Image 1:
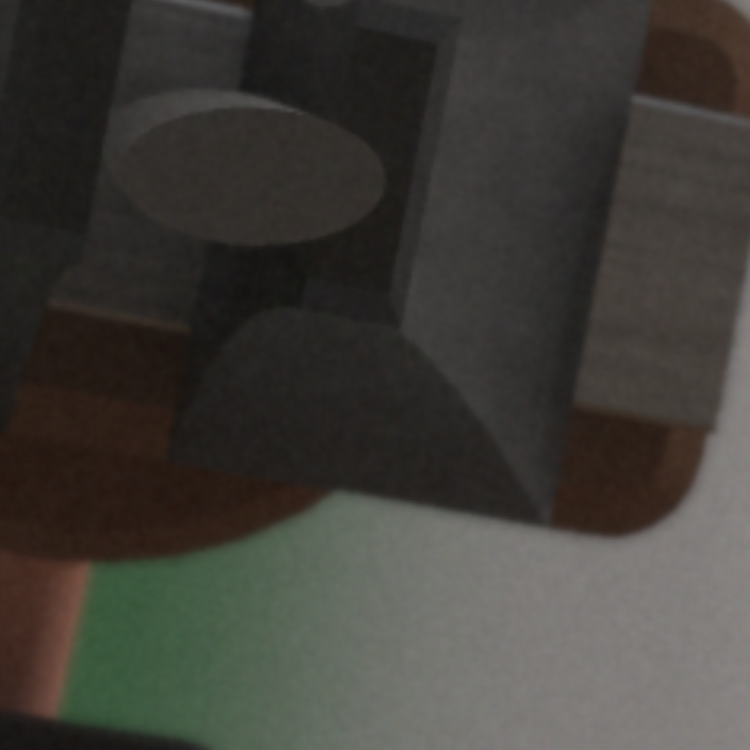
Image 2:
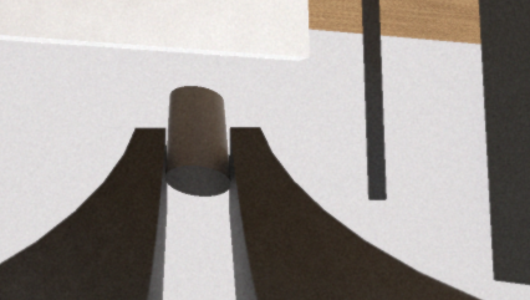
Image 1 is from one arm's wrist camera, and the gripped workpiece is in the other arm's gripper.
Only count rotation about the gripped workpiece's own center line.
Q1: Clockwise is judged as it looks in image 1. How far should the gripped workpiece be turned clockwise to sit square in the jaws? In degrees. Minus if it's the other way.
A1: +10
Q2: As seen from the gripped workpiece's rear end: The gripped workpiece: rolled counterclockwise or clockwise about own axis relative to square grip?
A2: Clockwise
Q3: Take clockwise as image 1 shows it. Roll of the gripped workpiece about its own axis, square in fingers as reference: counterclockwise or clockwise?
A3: Counterclockwise
